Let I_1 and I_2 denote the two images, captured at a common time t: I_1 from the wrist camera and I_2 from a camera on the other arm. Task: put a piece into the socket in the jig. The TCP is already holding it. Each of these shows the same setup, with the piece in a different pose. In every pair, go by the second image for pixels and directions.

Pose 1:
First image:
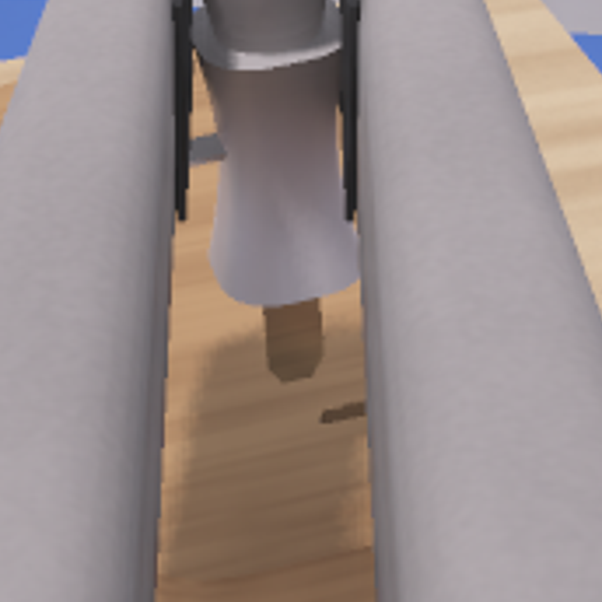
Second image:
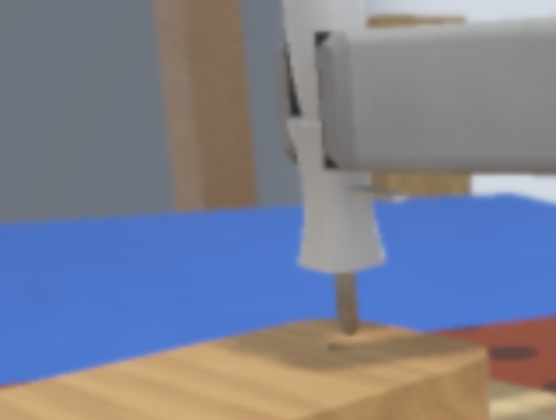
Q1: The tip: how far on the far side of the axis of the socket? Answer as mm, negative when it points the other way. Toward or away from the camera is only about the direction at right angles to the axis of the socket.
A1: -4.0

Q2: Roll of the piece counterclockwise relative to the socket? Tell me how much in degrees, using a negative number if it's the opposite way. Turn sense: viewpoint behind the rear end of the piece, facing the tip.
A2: -2
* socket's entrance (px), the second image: (339, 347)
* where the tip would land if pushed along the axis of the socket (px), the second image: (349, 353)
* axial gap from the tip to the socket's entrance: 2.9 mm

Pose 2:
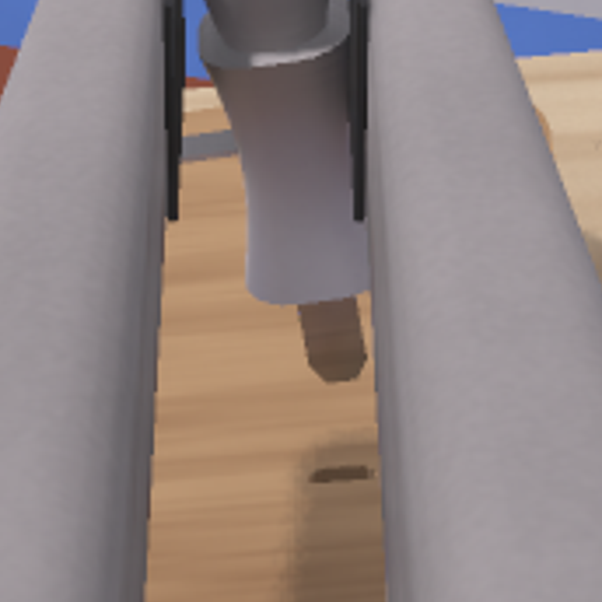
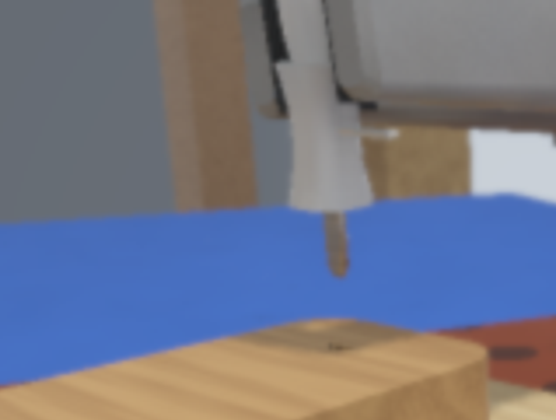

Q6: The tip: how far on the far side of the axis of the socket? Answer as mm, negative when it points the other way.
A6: 1.9

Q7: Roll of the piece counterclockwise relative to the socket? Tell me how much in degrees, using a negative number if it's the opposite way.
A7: 2
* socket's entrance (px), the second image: (339, 347)
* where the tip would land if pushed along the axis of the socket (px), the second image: (342, 344)
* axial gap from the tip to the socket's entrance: 10.6 mm

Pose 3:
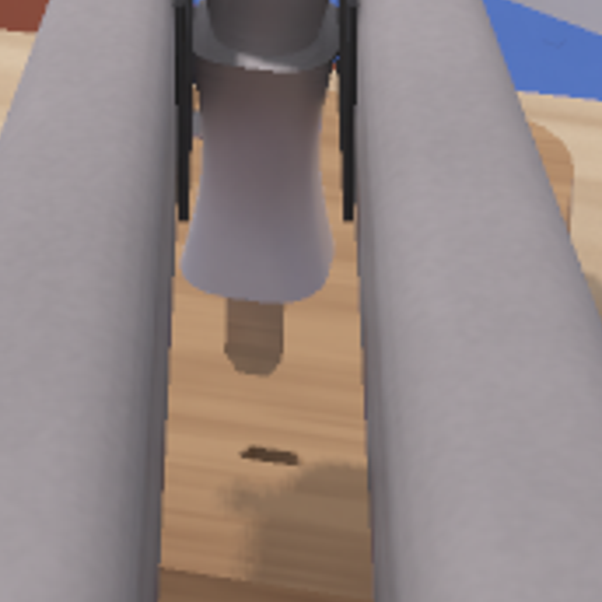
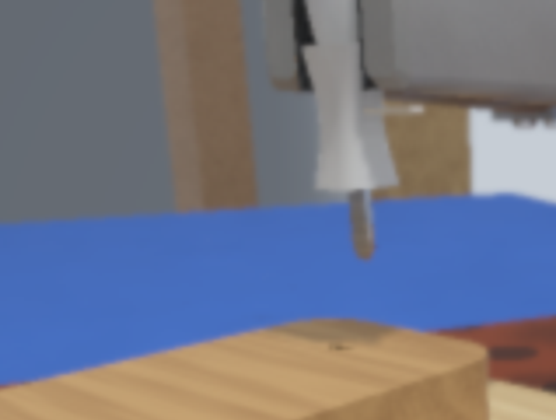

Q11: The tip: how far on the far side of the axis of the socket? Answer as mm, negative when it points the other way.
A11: 3.3

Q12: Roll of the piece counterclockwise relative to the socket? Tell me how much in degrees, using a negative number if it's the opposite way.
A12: 2
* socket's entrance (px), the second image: (339, 347)
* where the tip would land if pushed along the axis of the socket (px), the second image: (368, 340)
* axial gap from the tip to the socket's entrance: 12.8 mm

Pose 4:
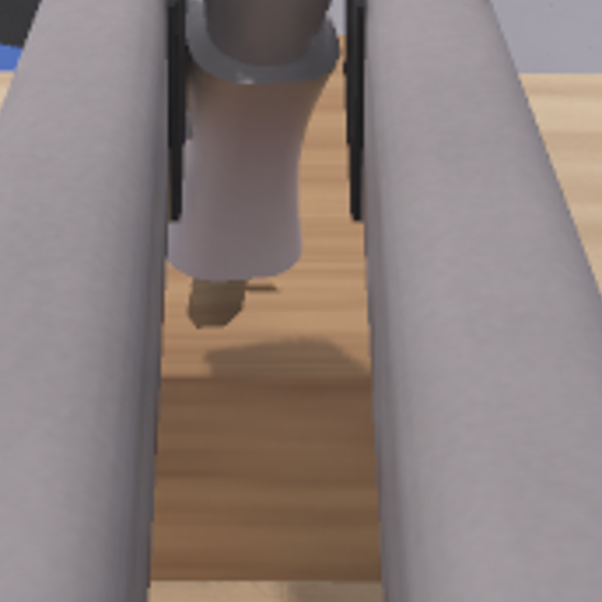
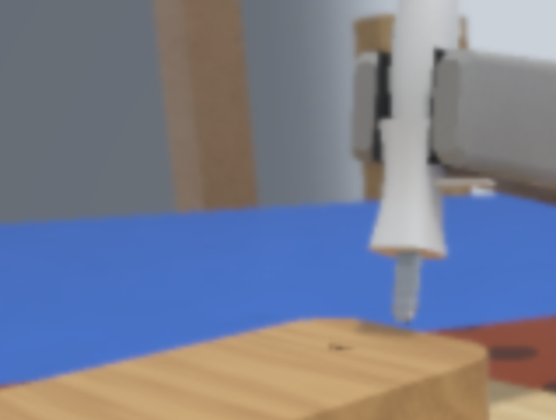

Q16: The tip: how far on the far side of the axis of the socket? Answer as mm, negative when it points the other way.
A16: 4.6

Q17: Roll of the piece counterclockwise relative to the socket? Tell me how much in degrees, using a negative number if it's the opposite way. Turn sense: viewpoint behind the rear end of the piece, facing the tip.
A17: 15
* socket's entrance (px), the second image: (339, 347)
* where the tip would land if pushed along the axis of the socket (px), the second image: (402, 336)
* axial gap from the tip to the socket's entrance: 2.3 mm

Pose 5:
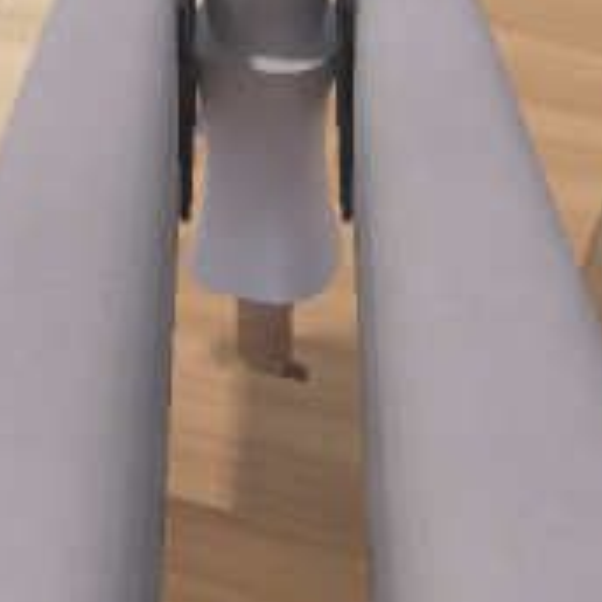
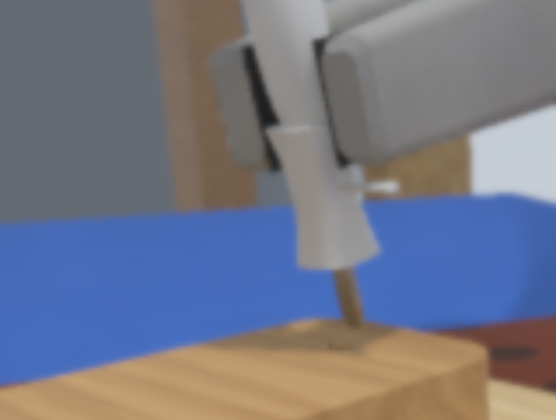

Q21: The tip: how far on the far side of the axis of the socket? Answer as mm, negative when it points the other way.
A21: 2.1

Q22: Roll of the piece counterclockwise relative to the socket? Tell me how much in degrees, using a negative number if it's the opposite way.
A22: 5
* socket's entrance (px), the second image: (339, 347)
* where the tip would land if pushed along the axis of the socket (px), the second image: (354, 343)
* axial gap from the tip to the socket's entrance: 2.8 mm
